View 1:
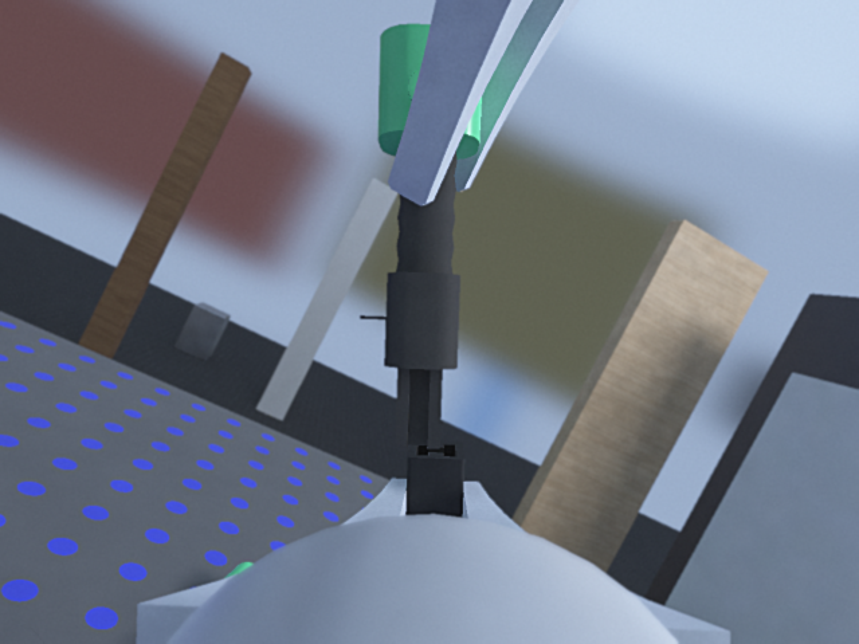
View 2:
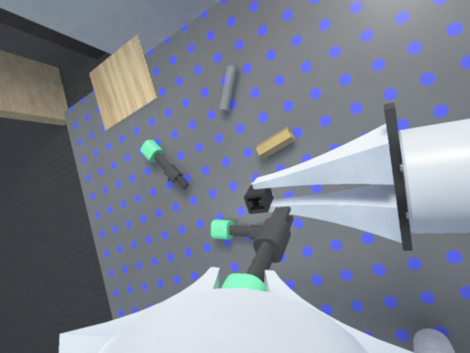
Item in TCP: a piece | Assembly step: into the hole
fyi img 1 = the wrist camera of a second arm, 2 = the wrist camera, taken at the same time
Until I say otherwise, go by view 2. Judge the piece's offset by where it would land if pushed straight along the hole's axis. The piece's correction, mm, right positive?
-22 mm
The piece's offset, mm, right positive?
22 mm
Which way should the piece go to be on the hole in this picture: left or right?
left
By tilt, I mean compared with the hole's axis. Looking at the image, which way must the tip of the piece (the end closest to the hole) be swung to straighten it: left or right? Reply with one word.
left
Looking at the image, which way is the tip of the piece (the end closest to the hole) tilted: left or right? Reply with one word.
right
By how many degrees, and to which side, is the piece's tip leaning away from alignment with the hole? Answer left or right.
4 degrees, right
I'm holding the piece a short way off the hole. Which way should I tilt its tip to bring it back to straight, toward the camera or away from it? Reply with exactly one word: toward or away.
away
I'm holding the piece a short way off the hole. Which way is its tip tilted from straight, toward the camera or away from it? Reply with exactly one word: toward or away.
toward
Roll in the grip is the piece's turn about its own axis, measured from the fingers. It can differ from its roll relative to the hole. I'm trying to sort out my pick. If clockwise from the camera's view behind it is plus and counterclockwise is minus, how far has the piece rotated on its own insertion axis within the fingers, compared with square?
-21°
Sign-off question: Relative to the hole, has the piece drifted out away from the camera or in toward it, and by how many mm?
In toward the camera, 9 mm
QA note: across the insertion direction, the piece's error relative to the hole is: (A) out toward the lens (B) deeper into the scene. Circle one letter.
A
